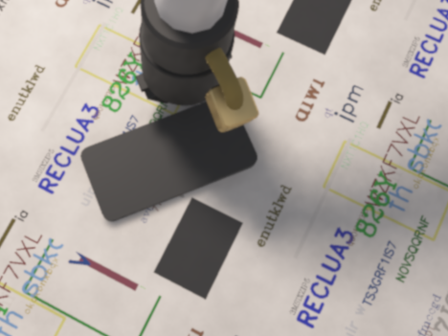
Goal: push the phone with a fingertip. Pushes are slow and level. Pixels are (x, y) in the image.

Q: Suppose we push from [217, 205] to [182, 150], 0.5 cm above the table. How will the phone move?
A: It slides, and turns counterclockwise by about 15° (seen from above).
